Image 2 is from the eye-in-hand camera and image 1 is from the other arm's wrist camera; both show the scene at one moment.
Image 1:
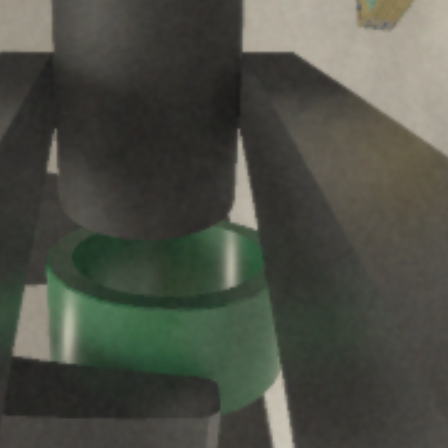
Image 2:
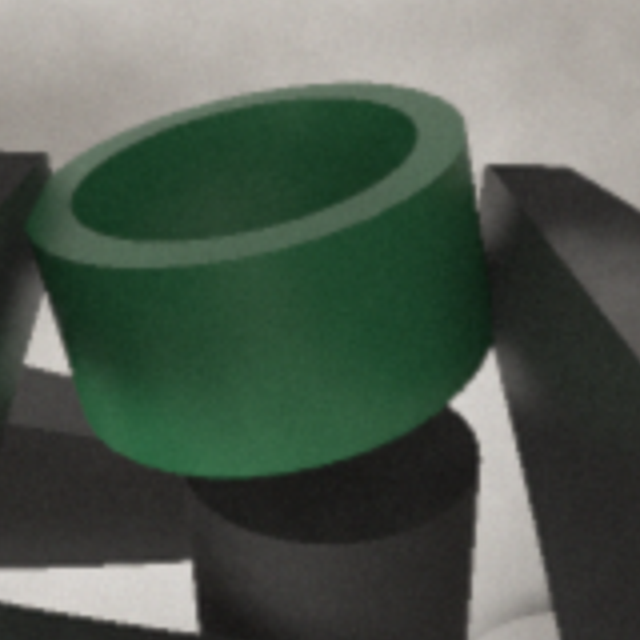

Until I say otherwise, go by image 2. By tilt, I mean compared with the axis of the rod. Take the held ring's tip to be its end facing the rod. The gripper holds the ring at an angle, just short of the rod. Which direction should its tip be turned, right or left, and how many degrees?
Left, 10 degrees
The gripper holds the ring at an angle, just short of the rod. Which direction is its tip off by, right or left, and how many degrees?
Right, 10 degrees
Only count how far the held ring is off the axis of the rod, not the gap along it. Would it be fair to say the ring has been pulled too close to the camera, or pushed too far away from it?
pushed
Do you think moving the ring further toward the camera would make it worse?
No
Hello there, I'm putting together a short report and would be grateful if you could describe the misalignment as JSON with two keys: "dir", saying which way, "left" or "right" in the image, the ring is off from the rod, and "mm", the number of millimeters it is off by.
{"dir": "left", "mm": 3.6}
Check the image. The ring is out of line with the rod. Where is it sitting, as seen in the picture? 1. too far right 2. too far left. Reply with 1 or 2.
2
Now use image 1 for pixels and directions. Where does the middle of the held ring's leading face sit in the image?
(167, 254)
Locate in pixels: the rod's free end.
(146, 194)
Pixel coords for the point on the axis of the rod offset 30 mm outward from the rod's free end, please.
(145, 350)
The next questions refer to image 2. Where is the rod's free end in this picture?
(331, 450)
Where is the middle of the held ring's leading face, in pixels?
(286, 351)
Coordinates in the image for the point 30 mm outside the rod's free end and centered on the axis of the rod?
(325, 120)
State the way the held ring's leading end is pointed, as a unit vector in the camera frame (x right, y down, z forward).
[0.20, 0.93, 0.32]
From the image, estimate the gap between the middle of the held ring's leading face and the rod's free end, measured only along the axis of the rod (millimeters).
8.3
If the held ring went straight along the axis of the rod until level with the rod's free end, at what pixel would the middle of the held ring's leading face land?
(289, 431)
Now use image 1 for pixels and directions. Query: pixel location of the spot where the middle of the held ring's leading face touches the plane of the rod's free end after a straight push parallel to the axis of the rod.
(168, 206)
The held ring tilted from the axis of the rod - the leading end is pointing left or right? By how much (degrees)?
0°
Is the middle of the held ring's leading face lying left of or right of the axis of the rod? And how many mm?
3.2 mm right
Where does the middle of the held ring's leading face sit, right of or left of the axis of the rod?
Right
